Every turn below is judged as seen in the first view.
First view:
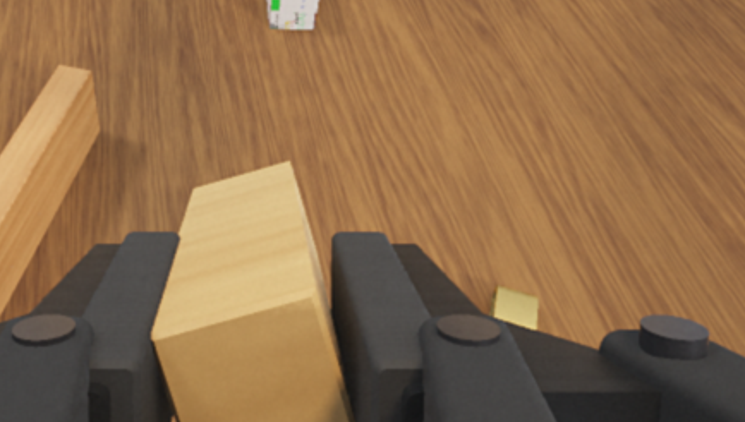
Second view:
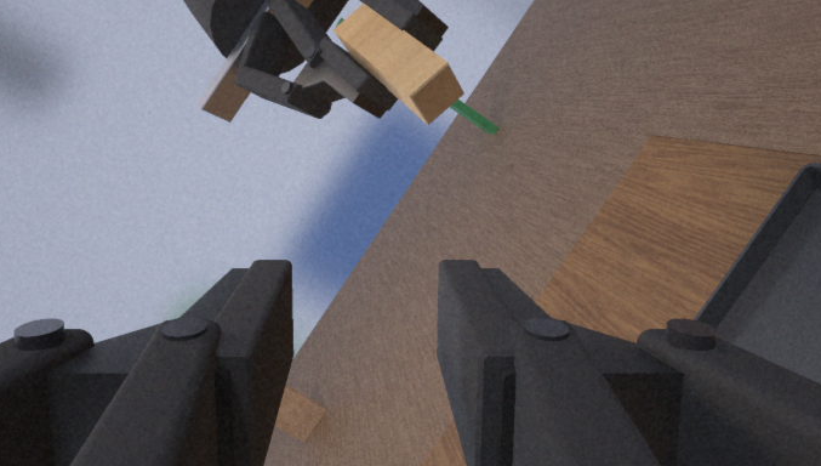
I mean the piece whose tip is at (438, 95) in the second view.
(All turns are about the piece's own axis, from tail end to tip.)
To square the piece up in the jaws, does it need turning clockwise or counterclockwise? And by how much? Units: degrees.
16 deg clockwise

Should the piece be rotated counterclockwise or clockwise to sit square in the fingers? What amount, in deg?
16 deg clockwise
